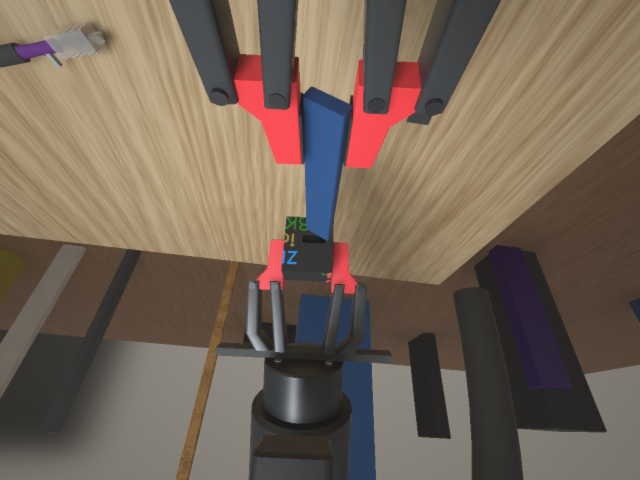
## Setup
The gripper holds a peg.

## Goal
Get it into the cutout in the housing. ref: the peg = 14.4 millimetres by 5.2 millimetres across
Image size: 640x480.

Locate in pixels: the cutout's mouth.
[314, 239]

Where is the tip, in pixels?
[318, 231]

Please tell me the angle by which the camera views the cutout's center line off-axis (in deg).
22

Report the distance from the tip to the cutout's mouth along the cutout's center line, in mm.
22.5

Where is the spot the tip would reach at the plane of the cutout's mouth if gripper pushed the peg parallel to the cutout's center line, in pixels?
[318, 245]

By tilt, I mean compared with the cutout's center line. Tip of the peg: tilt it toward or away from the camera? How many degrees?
Away, 2°

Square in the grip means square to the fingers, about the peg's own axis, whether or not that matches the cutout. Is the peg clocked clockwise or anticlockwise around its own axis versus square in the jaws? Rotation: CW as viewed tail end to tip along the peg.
Clockwise

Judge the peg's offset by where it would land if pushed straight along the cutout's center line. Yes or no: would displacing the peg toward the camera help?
No

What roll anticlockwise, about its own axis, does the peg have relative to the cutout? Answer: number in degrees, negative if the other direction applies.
-30

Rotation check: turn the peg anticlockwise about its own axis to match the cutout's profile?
Yes
